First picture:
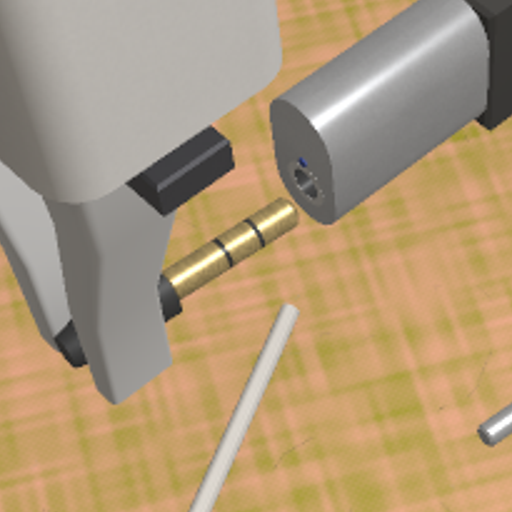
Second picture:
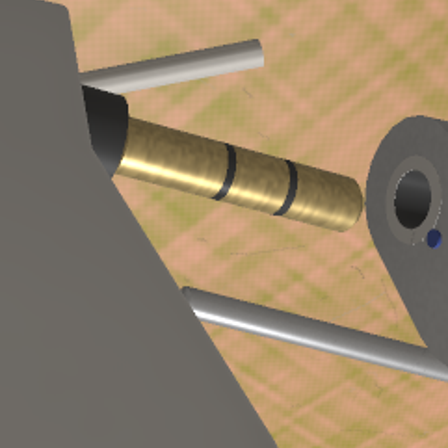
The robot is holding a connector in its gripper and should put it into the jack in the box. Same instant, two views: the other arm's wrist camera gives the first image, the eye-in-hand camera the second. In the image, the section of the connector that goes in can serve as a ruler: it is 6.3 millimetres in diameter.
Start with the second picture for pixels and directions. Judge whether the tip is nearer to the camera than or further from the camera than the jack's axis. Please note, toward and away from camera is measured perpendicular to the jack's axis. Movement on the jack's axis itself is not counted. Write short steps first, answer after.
The second picture: tip at (351, 206), jack at (412, 199)
The first picture: tip at (291, 209), jack at (305, 183)
Let g be the gap along the axis, d the offset away from the second picture's camera, and s the offset downward in the second picture
s ≈ 2.2 mm
In the second picture it looks 6.2 mm out along the axis: 0.82 g + 0.57 d - 0.01 s = 6.2
In the first picture it looks 2.4 mm across the axis (down is positive): 0.95 d + 0.31 s = 2.4
Solving: g = 6.3 mm, d = 1.8 mm
So: further

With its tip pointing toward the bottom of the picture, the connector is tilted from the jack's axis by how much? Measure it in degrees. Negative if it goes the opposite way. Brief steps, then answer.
Tip at (351, 206)
30 mm back along its center line: (109, 141)
If it were straight, that would be at (103, 155)
The difference has a component of 15.0 px toward the top of the picture
At about 9.33 px/mm, that's 15.0 / 9.33 = 1.6 mm
Its back end leans asin(1.6 / 30) = 3° that way, so its tip points toward the bottom of the picture
So: 3

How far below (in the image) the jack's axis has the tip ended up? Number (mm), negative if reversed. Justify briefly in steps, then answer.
Tip at (351, 206), jack at (412, 199)
Gap along the axis ≈ 6.3 mm
Pushed straight in, it lands at (400, 216)
Its miss has a component of 18.9 px toward the bottom of the picture
Scale that way ≈ 8.79 px/mm
Offset = 18.9 / 8.79 = 2.2 mm
So: 2.2

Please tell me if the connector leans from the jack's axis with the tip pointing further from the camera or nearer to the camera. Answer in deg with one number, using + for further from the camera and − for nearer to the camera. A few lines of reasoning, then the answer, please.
If it were straight, the connector would be seen about 59° from end-on
It's seen about 56° from end-on
Its back end leans 59 - 56 = 3° nearer to the camera, so its tip points further from the camera
So: 3
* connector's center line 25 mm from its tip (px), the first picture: (187, 275)
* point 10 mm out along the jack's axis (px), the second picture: (333, 182)
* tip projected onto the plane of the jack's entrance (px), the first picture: (315, 192)
